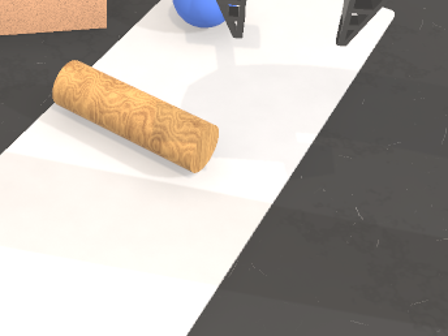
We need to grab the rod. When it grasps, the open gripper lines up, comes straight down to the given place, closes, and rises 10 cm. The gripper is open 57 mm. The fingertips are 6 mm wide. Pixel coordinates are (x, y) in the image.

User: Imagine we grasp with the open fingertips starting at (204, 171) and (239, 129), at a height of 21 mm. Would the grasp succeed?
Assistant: No.
